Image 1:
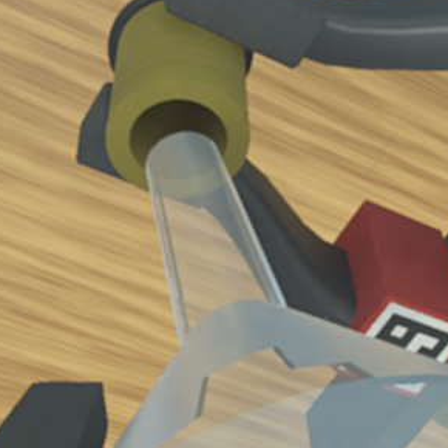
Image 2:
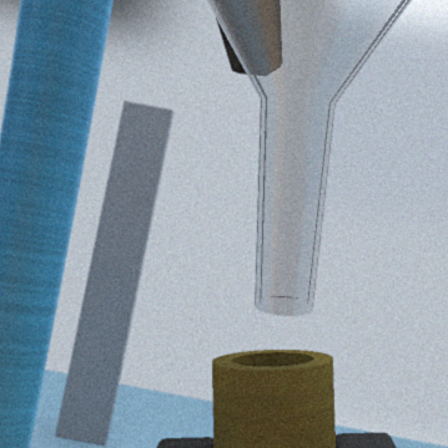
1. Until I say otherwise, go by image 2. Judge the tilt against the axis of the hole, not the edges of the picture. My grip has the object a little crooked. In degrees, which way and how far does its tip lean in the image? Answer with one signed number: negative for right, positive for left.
5°

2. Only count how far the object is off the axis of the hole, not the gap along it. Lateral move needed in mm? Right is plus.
-2 mm

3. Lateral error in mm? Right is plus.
2 mm

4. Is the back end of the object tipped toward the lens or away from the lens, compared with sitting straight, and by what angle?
Toward the lens, 9°

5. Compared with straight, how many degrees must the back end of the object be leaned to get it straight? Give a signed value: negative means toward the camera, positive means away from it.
+9°

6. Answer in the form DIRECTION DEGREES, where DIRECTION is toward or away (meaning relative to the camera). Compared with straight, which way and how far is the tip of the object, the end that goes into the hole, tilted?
away 9
